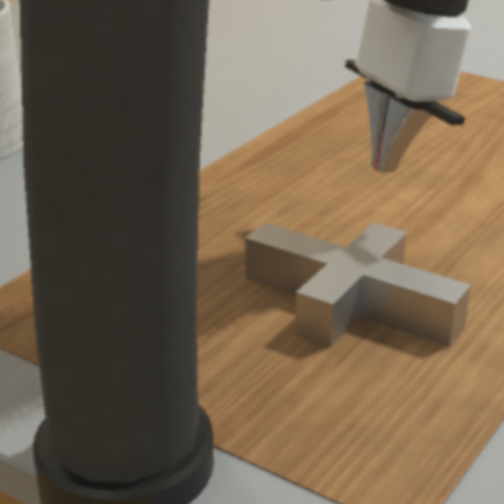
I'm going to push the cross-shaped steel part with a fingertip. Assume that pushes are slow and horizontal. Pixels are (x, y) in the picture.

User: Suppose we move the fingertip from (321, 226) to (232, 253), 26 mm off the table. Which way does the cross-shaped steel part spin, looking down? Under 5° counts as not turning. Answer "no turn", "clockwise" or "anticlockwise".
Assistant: anticlockwise
